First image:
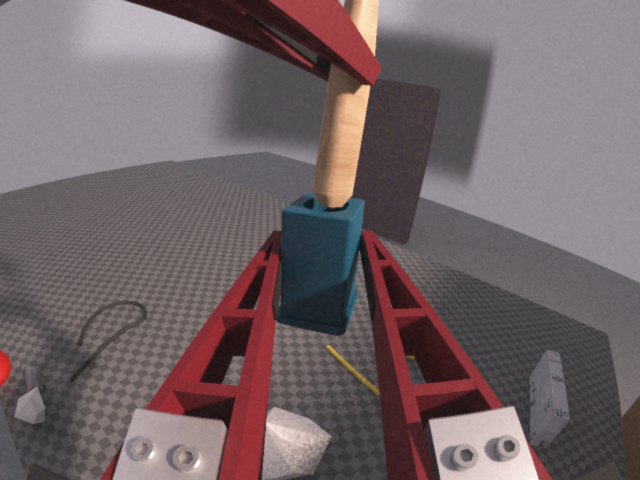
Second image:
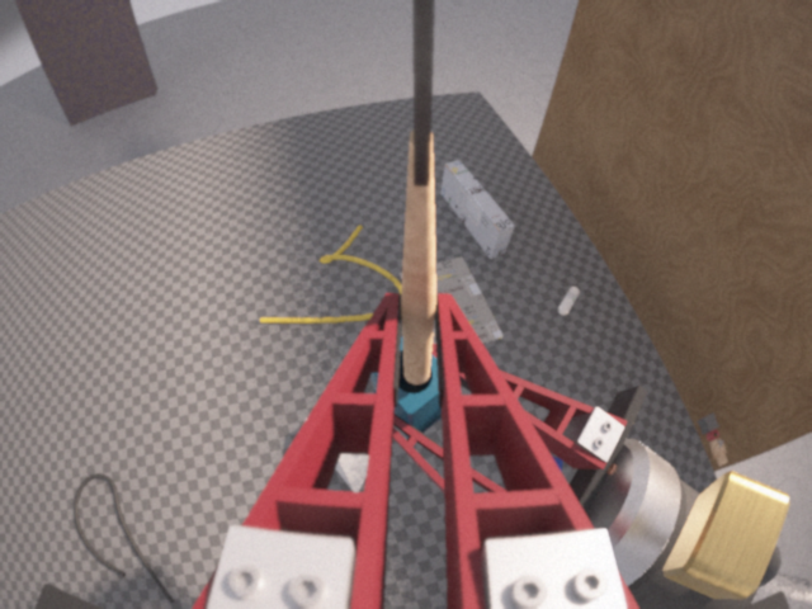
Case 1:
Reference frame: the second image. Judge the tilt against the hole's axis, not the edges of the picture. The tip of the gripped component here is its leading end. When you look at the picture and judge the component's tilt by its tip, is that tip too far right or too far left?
The tip is too far left.
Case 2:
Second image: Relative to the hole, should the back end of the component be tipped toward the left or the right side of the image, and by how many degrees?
Toward the left side, 2 degrees
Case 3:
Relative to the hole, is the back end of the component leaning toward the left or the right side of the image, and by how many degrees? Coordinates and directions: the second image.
Toward the right side, 2 degrees
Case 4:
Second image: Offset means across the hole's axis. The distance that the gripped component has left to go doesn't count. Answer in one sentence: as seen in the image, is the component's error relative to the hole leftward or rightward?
Its error is rightward.
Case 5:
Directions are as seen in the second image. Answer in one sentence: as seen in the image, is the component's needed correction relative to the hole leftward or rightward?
Its needed correction is leftward.
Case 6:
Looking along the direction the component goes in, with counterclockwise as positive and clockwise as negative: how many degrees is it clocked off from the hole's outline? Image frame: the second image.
-40°
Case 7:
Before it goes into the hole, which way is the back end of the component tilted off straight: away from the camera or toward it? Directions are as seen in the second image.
The back end is tilted 5° away from the camera.
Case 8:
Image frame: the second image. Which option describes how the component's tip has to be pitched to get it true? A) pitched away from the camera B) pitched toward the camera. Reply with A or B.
A
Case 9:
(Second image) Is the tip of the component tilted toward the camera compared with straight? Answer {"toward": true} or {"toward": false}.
{"toward": true}
